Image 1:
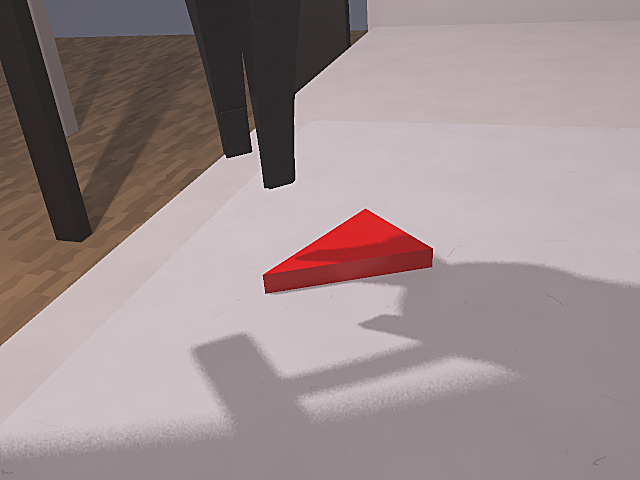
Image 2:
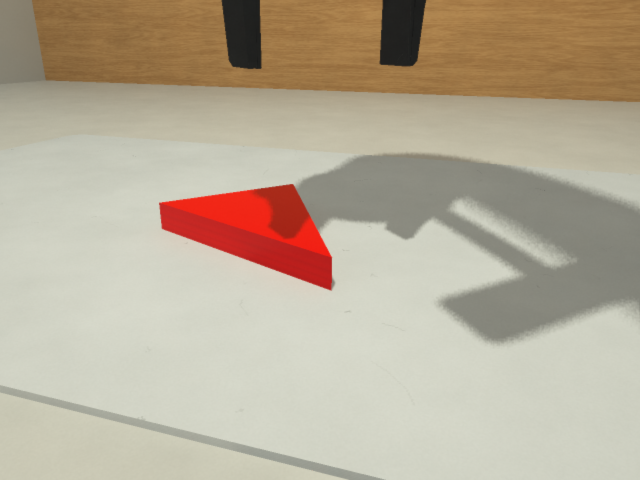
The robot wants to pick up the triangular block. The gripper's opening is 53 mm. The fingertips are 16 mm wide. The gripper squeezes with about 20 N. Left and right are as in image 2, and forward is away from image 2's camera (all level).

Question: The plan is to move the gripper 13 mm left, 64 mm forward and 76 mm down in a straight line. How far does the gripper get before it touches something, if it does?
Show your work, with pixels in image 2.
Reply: Path of the gripper's tip: [327, 66] to [296, 221]
Height above the table: 80 mm to 3 mm
After 88 mm, a finger hits the triangular block at [250, 221].
Answer: About 88 mm
